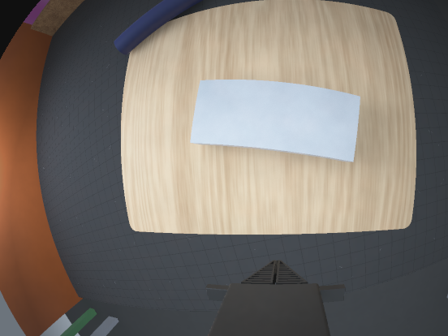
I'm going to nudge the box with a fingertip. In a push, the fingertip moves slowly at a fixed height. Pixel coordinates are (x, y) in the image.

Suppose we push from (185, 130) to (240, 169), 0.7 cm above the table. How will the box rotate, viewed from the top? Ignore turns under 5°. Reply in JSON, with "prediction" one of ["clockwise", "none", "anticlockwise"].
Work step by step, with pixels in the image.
In the image, it goes mostly right.
The center of mass is at (274, 117).
The push's line passes below the center of mass.
Pushing right, below the center of mass, turns it counterclockwise.
Answer: {"prediction": "anticlockwise"}
